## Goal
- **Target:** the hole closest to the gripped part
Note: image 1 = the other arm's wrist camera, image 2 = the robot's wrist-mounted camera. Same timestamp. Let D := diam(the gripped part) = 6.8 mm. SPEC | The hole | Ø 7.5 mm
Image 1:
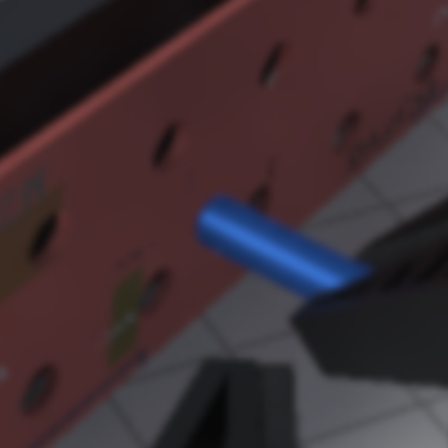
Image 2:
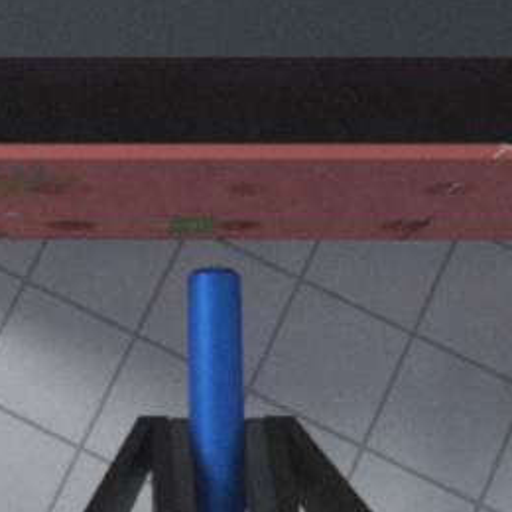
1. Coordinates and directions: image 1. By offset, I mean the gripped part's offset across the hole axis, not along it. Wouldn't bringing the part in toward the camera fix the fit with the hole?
No
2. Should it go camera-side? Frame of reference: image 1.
No.
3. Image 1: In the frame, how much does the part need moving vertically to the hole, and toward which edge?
6 mm, toward the top edge
